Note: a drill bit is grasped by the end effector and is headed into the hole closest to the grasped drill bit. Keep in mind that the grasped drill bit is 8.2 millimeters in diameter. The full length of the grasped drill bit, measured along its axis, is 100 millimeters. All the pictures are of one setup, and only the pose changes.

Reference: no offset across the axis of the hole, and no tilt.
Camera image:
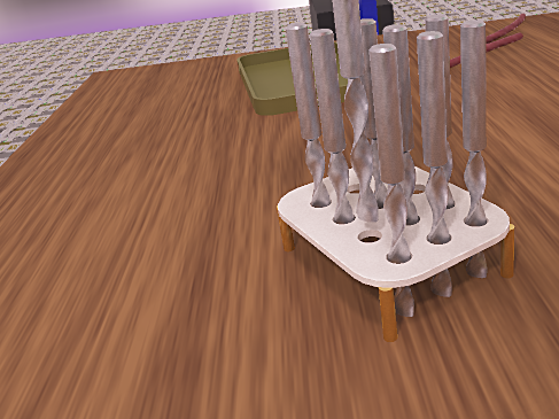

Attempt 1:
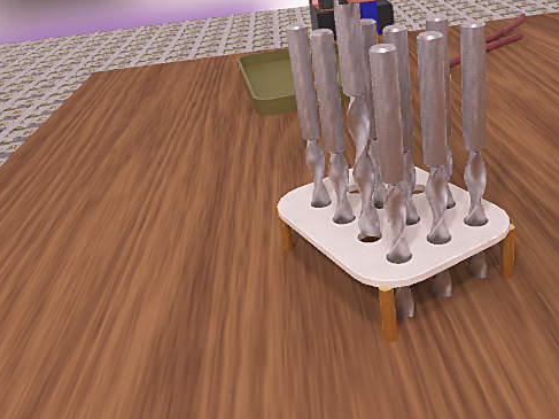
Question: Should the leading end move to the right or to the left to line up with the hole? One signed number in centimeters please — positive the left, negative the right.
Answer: 0.01

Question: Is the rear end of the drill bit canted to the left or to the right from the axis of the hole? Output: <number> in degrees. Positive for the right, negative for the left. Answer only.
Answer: 0

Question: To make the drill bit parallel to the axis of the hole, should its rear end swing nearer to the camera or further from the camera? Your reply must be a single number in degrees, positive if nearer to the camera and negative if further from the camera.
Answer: 0

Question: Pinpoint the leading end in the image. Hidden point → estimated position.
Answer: (369, 233)

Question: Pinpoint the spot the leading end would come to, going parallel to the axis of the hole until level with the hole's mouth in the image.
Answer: (370, 235)

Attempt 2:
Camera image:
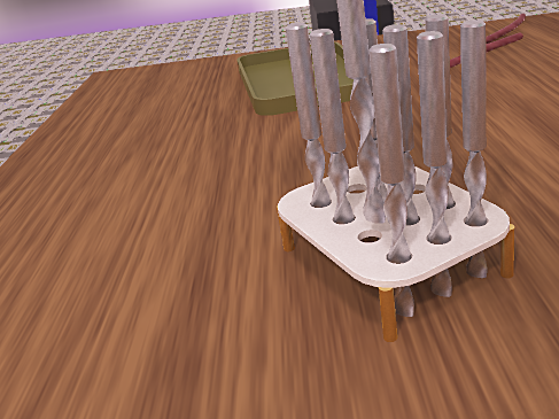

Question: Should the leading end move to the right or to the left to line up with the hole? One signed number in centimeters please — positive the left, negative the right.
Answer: 0.26

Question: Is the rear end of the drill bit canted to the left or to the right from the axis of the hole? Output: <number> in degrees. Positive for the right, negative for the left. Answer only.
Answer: -1

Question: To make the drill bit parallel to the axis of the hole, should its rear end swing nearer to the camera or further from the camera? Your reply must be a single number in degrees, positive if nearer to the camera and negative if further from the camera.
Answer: -1

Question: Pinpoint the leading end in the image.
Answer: (375, 220)

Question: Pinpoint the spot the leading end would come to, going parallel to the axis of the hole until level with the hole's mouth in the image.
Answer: (377, 238)

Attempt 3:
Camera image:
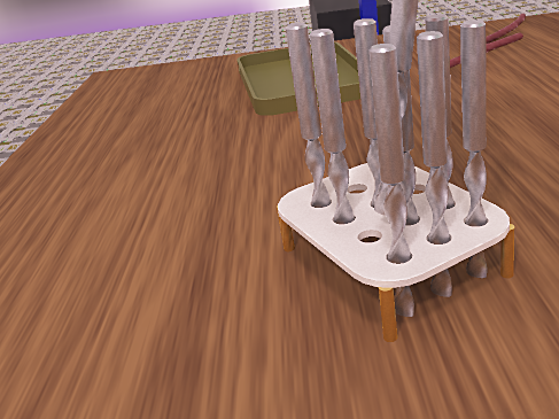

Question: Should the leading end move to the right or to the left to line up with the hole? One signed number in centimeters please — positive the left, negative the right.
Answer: 0.62

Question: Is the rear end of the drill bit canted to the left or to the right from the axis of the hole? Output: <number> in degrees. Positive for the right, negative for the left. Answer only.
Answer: 9

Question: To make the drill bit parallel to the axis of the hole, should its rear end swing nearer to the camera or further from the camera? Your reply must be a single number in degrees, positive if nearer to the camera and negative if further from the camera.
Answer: -1

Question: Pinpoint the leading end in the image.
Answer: (384, 212)

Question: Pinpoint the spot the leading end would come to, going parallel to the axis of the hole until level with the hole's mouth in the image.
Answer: (386, 232)

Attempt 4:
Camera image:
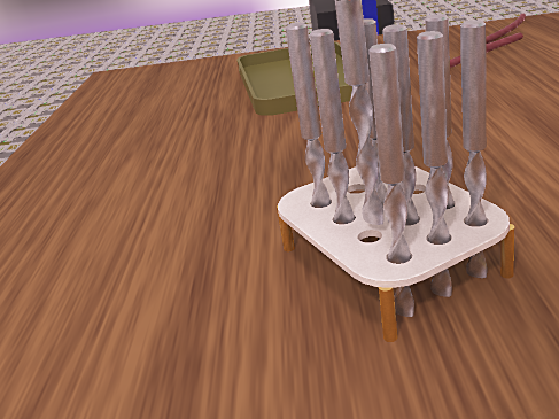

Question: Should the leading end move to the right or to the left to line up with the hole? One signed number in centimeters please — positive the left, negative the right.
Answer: 0.20

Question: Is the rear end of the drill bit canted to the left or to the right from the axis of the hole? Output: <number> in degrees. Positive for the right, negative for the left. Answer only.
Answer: -1

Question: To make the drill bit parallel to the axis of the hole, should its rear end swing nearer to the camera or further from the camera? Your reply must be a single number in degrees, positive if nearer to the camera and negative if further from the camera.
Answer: -3

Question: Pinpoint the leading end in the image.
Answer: (373, 221)

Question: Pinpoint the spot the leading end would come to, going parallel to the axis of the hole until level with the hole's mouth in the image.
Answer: (375, 233)

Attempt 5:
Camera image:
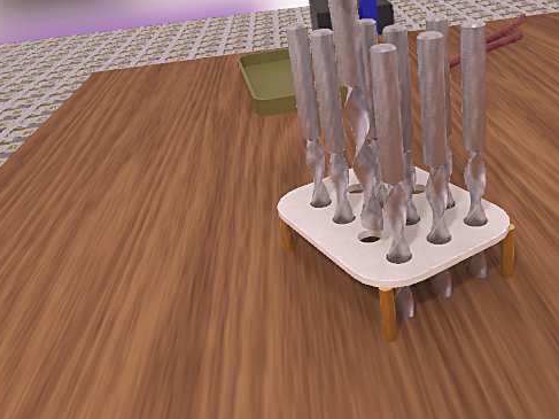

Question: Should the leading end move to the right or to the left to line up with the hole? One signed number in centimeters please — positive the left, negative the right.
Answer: 0.15

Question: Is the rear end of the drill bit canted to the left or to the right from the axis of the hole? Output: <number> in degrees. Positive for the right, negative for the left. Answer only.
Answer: -2

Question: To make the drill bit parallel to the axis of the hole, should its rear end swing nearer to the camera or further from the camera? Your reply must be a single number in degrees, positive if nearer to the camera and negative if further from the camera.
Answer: -3

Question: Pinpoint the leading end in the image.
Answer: (373, 227)

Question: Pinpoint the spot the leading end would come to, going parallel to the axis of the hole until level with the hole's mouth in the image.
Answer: (375, 248)

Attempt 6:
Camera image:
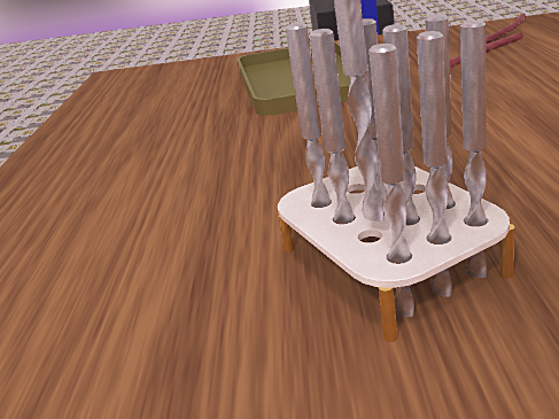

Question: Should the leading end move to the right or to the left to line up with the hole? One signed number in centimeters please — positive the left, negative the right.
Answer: 0.22

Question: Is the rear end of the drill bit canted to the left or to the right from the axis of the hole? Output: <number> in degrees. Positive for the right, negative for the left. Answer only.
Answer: -1

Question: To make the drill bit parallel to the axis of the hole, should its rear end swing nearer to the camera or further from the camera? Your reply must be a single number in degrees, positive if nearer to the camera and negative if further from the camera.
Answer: 1

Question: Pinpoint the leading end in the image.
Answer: (373, 218)

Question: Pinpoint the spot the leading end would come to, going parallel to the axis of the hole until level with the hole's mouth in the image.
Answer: (375, 237)
